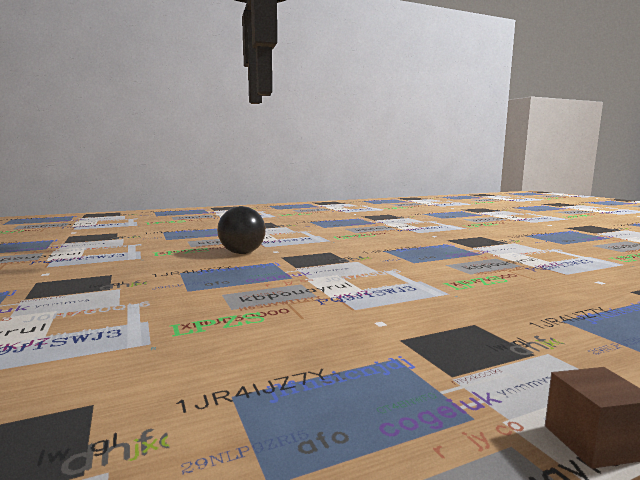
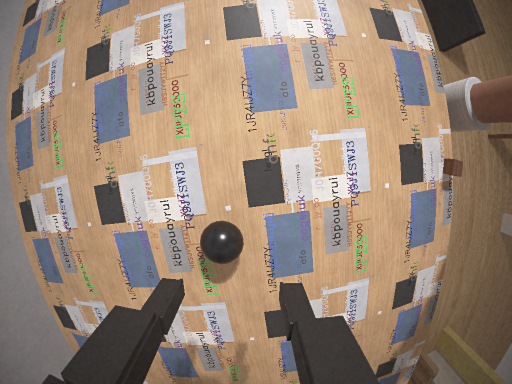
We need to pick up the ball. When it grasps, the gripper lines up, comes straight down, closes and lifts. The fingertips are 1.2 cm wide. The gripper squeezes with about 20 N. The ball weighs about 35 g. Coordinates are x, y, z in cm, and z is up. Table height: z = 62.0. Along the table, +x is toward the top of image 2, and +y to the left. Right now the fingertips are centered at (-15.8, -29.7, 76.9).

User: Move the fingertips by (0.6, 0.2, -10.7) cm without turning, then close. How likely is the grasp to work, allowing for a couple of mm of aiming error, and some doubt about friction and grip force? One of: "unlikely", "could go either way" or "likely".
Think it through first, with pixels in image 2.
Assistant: Open fingertips: (210, 225) and (265, 226)
Their height above the table: 4.2 cm
Way in: clear.
Between the pads: nothing. They close 0.4 cm to the side of it.
Answer: unlikely

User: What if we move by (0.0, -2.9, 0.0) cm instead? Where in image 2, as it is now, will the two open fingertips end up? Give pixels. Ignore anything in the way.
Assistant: (233, 288) and (327, 287)

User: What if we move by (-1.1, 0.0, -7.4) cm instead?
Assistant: (207, 253) and (269, 254)

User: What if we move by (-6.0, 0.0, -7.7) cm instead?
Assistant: (211, 297) and (268, 299)

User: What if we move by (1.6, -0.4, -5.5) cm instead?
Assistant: (205, 232) and (276, 234)
